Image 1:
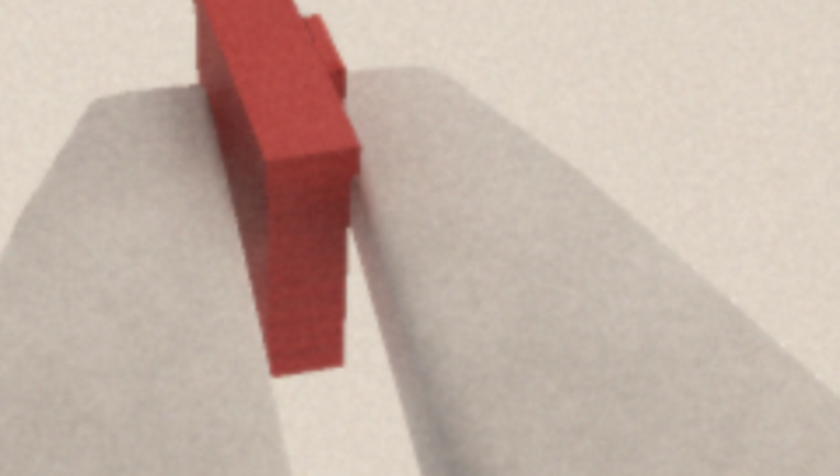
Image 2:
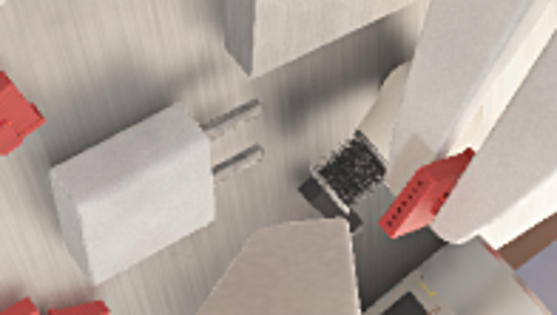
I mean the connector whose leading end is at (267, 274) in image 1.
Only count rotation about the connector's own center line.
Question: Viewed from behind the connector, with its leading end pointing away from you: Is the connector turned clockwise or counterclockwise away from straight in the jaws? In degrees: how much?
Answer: Counterclockwise, 6°

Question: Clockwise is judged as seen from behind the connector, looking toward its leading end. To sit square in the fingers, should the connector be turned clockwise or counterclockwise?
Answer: Clockwise

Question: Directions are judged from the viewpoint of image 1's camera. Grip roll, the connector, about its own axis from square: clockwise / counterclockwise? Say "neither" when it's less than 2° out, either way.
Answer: Counterclockwise
